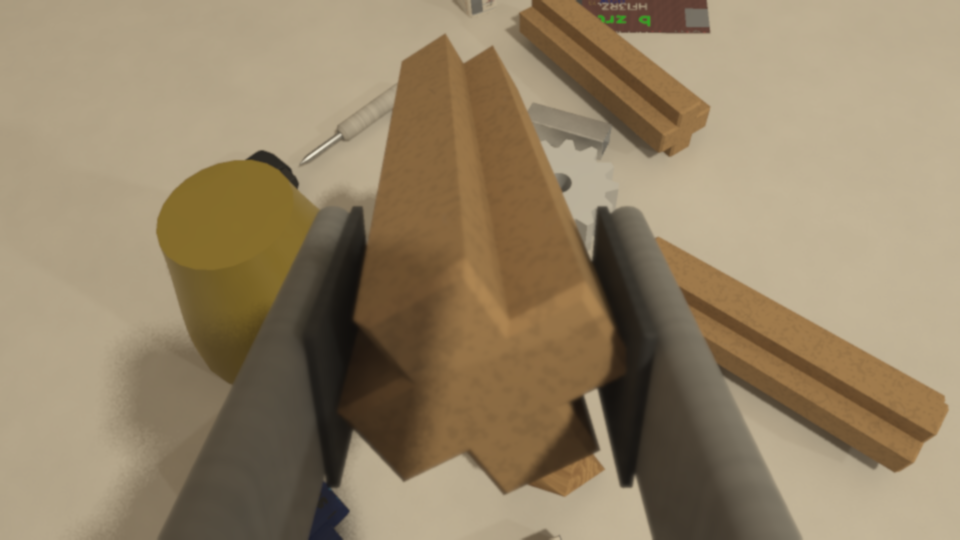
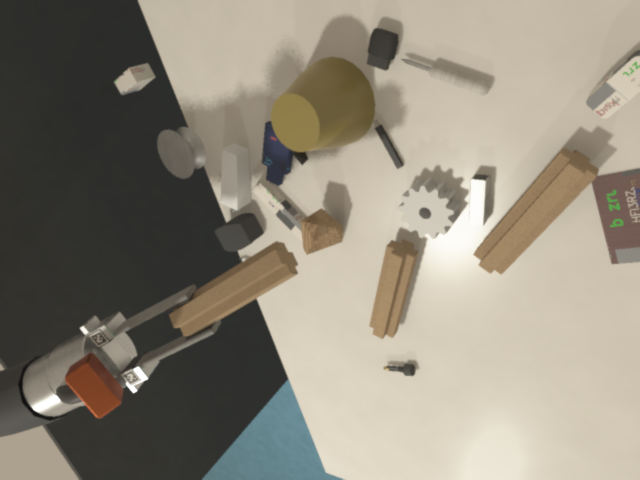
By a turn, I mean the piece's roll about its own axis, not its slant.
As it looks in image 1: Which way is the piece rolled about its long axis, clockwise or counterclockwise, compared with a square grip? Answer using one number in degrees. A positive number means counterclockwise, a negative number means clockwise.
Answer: 31

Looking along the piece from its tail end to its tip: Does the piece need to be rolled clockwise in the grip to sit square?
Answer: yes

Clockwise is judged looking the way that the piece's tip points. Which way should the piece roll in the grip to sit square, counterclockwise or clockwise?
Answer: clockwise

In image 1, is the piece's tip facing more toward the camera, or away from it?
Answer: away

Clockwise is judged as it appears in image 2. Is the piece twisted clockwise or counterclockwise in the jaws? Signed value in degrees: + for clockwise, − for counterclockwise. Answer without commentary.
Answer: 31
